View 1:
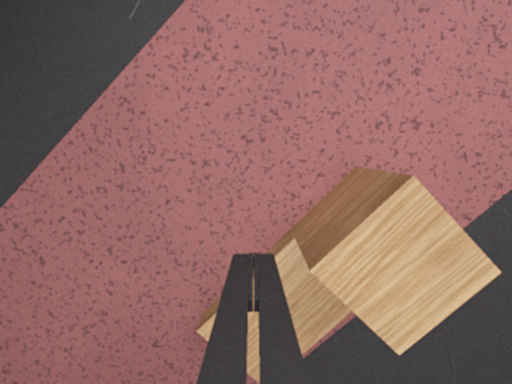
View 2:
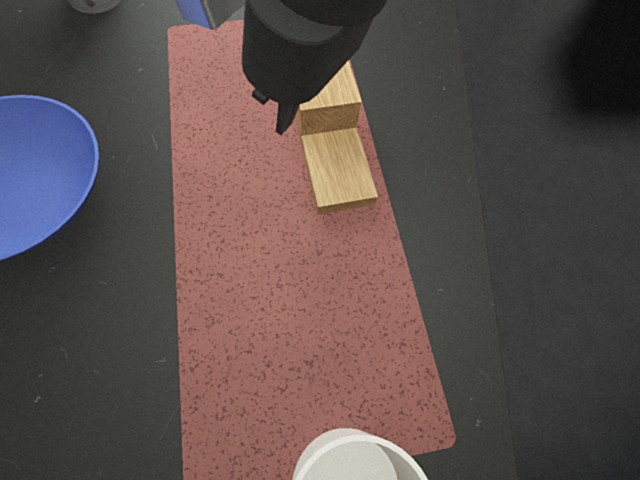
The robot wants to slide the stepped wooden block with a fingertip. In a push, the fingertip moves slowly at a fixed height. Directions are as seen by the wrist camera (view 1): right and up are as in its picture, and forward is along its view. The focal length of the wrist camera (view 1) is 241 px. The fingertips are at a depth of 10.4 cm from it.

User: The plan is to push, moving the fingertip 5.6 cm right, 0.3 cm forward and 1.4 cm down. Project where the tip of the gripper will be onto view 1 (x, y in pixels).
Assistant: [378, 288]

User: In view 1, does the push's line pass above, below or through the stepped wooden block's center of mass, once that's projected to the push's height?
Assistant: Above it

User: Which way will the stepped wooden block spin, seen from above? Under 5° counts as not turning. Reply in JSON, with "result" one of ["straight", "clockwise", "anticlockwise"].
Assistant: {"result": "clockwise"}

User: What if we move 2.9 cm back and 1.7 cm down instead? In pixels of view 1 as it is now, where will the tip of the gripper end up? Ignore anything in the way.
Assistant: [252, 336]

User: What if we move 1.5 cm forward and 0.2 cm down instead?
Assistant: [253, 254]
